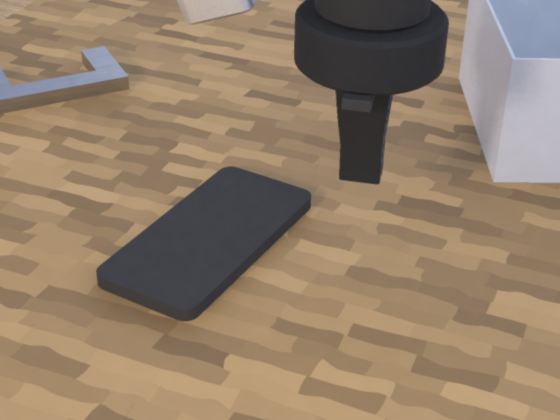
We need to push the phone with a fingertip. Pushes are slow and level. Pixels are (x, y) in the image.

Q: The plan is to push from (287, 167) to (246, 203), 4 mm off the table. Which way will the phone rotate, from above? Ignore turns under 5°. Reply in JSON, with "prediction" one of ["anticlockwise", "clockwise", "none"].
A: {"prediction": "none"}
